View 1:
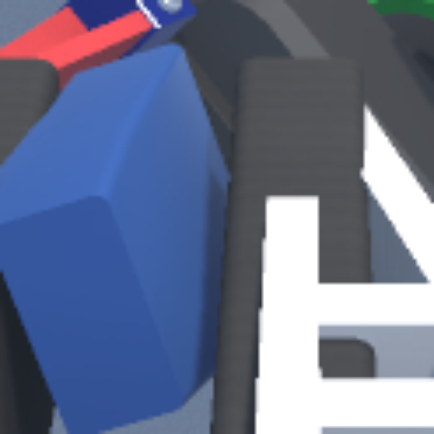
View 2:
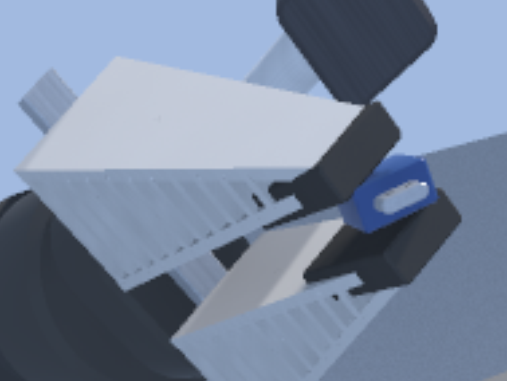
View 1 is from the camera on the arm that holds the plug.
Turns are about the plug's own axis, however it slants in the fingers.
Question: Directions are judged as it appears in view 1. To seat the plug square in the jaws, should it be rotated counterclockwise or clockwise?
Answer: Clockwise
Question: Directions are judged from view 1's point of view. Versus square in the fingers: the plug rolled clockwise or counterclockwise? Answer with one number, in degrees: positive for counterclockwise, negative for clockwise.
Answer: +19
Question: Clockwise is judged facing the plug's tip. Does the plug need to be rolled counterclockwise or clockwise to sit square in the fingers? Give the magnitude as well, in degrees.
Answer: Counterclockwise, 19°
